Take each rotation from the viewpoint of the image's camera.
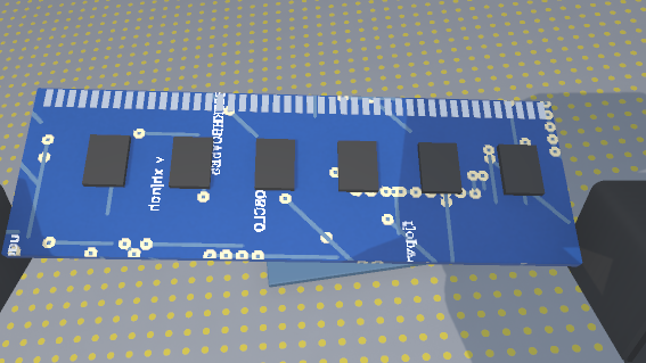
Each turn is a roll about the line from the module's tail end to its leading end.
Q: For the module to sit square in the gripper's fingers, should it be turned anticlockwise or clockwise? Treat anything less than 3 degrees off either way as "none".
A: none
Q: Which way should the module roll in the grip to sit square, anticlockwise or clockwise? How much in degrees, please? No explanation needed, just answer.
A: 2 degrees anticlockwise
